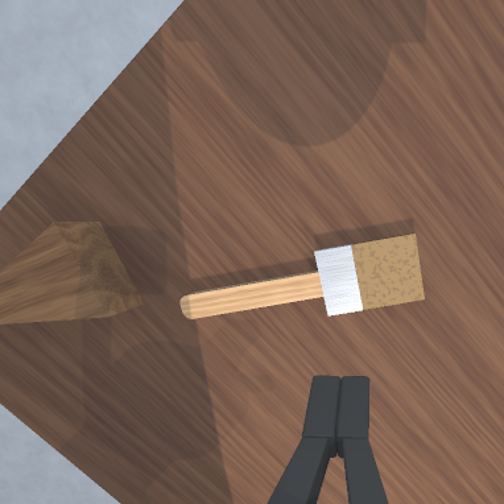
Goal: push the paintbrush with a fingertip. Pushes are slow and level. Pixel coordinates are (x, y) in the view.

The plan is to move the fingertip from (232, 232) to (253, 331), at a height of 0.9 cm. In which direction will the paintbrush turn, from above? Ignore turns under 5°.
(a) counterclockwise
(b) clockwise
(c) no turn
a
